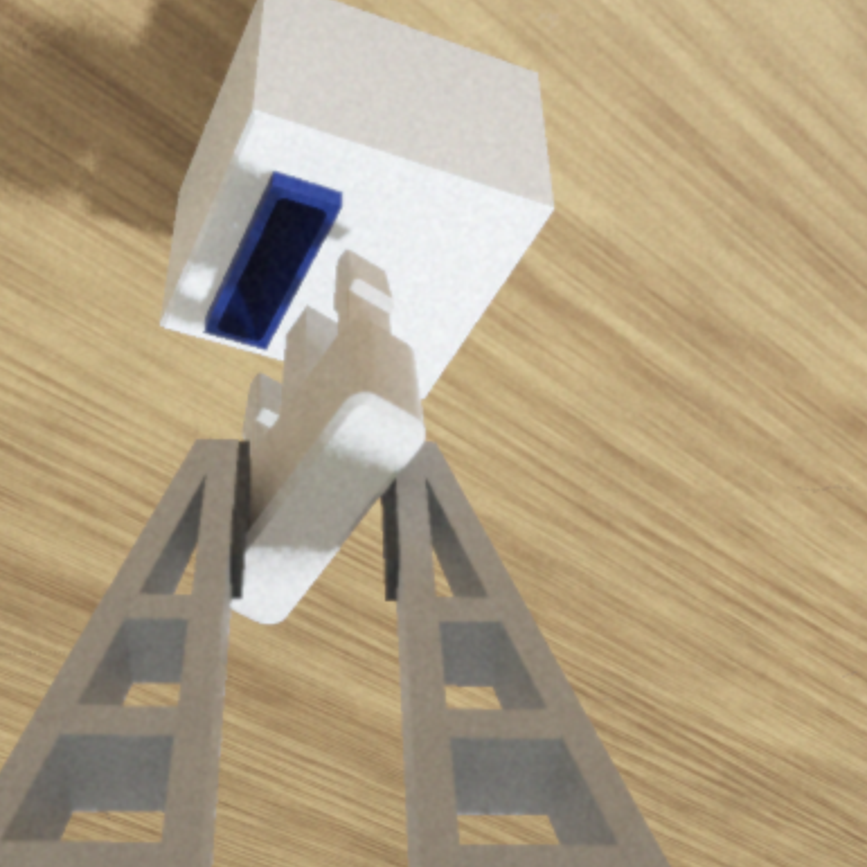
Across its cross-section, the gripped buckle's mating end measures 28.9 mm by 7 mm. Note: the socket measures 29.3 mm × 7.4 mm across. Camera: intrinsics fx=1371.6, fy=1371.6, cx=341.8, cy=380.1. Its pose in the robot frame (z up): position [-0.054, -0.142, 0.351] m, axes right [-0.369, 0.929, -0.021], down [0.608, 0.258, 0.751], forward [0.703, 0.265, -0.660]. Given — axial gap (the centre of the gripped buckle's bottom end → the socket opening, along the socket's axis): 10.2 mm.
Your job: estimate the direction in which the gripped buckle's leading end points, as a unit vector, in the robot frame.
[0.33, 0.10, -0.94]
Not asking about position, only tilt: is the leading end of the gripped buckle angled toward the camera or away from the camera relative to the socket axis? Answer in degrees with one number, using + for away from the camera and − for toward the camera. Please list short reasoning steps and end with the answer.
Leading end at [316, 330]
30 mm back along its center line: [315, 437]
If it were straight, that would be at [309, 500]
The difference has a component of 50.8 px toward the camera
At about 4.85 px/mm, that's 50.8 / 4.85 = 10.5 mm
Its rear end leans asin(10.5 / 30) = 20° that way, so its leading end points away from the camera
Final answer: 20
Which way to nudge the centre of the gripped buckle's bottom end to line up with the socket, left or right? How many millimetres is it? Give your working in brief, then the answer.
Leading end at [316, 330], socket at [269, 273]
Gap along the axis ≈ 10.2 mm
Pushed straight in, it lands at [319, 280]
Its miss has a component of 49.9 px right
Scale that way ≈ 6.79 px/mm
Offset = 49.9 / 6.79 = 7.3 mm
Final answer: left, 7.3 mm
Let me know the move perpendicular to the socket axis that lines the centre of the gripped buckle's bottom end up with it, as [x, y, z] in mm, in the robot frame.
[1.6, -7.2, 0.0]
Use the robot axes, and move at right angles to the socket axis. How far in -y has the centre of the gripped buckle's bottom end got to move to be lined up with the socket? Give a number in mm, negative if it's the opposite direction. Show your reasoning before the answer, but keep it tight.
Move right ≈ -7.4 mm, along [-0.30, 0.95, 0.00]
Move away from the camera ≈ -0.7 mm, along [0.95, 0.30, 0.00]
y: -7.4 × 0.95 + -0.7 × 0.3 = -7.2 mm
Final answer: 7.2
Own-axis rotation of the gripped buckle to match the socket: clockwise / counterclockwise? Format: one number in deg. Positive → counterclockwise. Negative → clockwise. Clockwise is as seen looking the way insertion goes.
11
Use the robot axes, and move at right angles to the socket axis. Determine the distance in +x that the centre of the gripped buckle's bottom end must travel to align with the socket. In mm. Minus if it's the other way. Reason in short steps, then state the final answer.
Move right ≈ -7.4 mm, along [-0.30, 0.95, 0.00]
Move away from the camera ≈ -0.7 mm, along [0.95, 0.30, 0.00]
x: -7.4 × -0.3 + -0.7 × 0.95 = 1.6 mm
Final answer: 1.6
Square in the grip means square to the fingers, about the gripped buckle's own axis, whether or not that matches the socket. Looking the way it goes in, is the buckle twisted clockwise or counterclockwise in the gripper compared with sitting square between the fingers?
It's twisted clockwise in the gripper.
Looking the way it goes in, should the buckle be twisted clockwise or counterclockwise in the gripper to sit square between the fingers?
It should be twisted counterclockwise in the gripper.
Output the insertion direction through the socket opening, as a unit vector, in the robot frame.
[0.00, 0.00, -1.00]
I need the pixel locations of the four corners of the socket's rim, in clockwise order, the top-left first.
[279, 195], [329, 211], [260, 342], [215, 329]
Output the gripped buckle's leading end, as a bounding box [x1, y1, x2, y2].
[248, 247, 388, 408]
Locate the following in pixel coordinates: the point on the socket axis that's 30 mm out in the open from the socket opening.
[256, 431]
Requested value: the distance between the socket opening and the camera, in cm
20.3 cm
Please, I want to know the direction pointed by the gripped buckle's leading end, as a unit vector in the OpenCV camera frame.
[-0.01, -0.47, 0.88]
